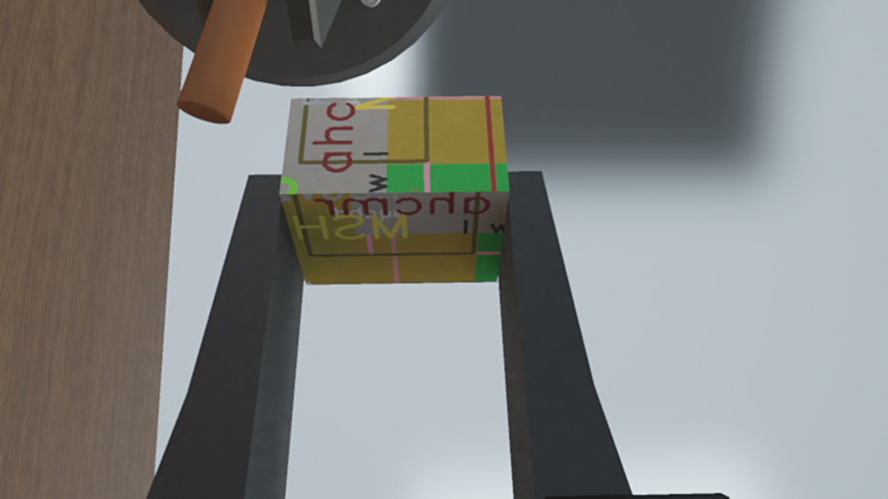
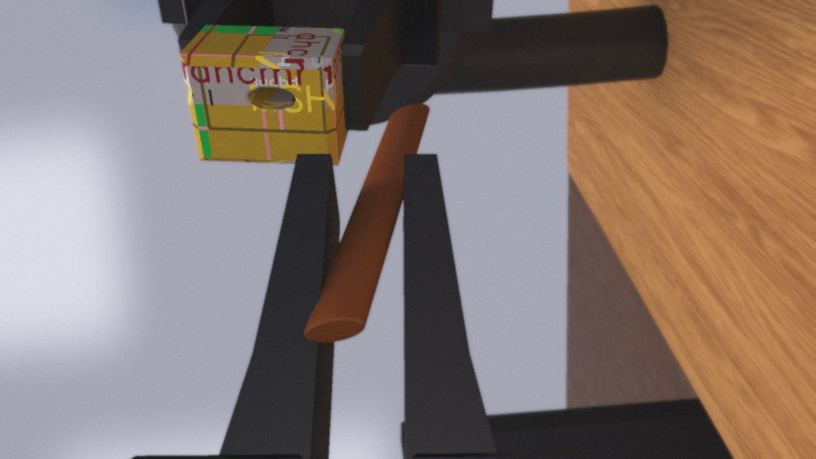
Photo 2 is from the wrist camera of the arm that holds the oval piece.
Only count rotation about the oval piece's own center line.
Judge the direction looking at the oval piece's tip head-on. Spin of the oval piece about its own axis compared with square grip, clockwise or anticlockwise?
clockwise
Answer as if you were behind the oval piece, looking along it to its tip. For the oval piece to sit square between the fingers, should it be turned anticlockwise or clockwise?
clockwise
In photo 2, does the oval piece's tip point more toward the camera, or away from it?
away
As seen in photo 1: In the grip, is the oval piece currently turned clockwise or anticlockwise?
clockwise
